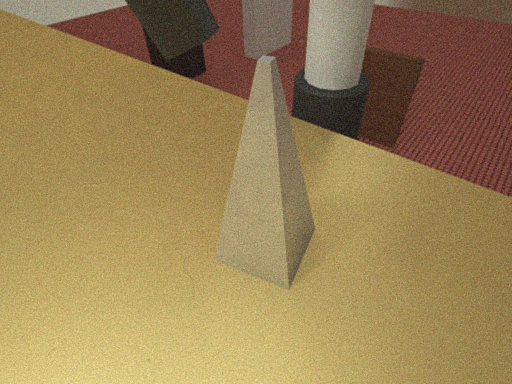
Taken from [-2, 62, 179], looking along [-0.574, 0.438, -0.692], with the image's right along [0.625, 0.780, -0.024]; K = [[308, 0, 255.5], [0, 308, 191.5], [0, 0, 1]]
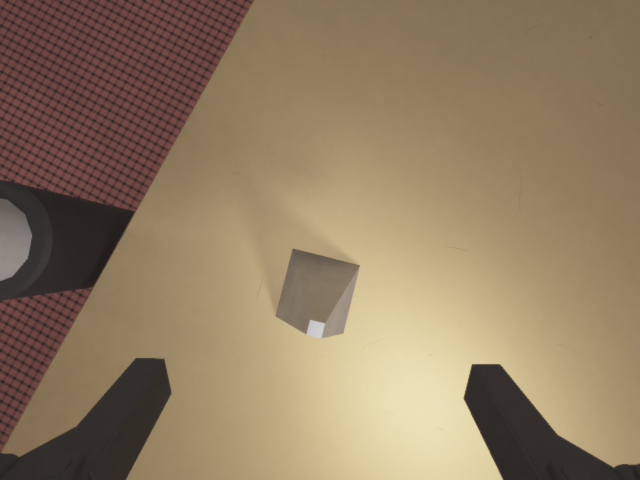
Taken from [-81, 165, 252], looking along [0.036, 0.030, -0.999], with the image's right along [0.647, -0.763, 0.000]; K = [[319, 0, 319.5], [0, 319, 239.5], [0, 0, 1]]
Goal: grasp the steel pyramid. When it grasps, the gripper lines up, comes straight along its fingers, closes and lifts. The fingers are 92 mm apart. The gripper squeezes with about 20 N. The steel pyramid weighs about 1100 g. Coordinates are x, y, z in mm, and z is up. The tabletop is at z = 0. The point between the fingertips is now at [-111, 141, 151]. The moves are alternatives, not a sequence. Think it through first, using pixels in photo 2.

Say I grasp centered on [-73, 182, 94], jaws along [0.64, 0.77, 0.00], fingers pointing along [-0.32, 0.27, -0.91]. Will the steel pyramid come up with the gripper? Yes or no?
Open fingertips: [289, 129] and [320, 311]
Their height above the table: 94 mm
Way in: a finger hits the steel pyramid at [328, 319].
Answer: No

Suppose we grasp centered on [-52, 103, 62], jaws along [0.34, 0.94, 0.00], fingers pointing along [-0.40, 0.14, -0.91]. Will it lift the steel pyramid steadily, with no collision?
Open fingertips: [393, 217] and [473, 353]
Their height above the table: 62 mm
Way in: clear.
Between the pads: nothing. They close 47 mm to the side of it.
Answer: No
